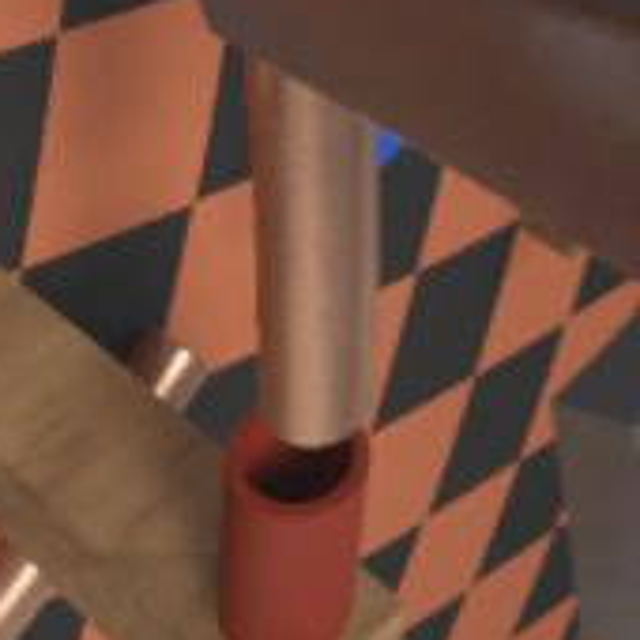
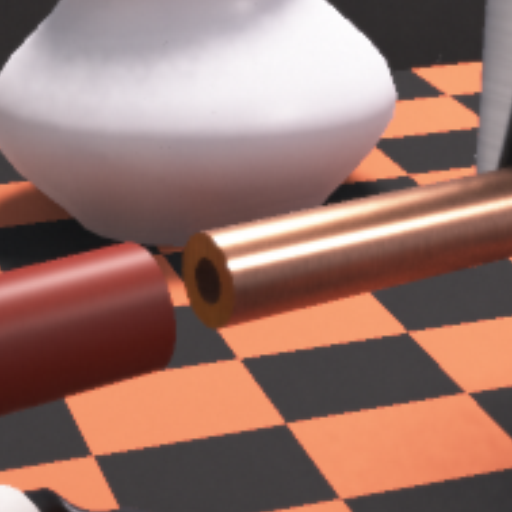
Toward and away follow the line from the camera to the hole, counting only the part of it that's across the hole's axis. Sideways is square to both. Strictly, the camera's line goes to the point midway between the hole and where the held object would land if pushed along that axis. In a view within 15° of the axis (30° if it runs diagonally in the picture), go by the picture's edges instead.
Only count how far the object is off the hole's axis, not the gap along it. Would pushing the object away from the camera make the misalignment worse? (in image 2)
No

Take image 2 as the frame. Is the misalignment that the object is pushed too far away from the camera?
No

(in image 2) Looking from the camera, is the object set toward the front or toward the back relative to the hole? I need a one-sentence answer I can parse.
It is set toward the front.

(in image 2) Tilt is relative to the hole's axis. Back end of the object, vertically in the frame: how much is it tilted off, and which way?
2°, down

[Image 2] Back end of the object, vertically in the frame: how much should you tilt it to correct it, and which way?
2°, up

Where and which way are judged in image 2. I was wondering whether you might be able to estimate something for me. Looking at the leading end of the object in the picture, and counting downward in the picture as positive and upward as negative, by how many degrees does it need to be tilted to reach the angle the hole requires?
+2°

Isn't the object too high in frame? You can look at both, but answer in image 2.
Yes
